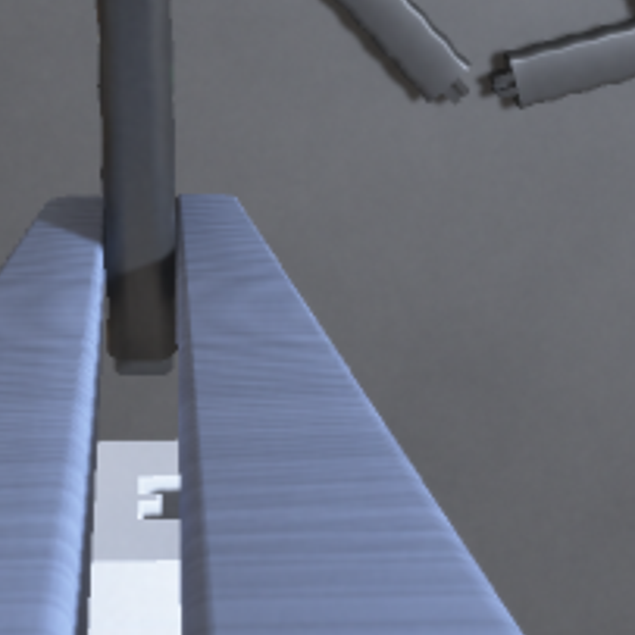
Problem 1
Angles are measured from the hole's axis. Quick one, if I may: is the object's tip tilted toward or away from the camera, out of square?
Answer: Away
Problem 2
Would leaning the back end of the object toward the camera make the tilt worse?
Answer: Yes
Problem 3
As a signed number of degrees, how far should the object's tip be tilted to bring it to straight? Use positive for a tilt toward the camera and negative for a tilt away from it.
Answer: +4°
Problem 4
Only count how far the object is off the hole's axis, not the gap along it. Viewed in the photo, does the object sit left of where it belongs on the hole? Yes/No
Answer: Yes
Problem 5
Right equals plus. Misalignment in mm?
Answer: -2.2 mm
